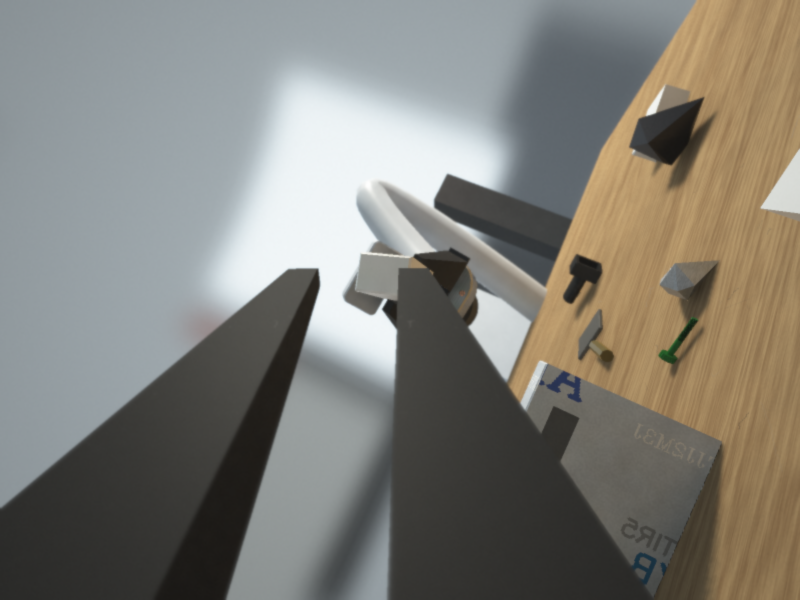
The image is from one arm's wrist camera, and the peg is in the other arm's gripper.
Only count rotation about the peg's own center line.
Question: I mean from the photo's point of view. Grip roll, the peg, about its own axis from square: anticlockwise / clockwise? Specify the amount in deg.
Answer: anticlockwise, 24°
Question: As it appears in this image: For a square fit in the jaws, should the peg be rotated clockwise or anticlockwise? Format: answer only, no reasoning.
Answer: clockwise
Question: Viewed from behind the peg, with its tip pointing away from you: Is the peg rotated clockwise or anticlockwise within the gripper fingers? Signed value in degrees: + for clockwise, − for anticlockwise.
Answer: 24
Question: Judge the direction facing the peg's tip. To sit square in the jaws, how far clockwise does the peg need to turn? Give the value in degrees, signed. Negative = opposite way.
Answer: 24
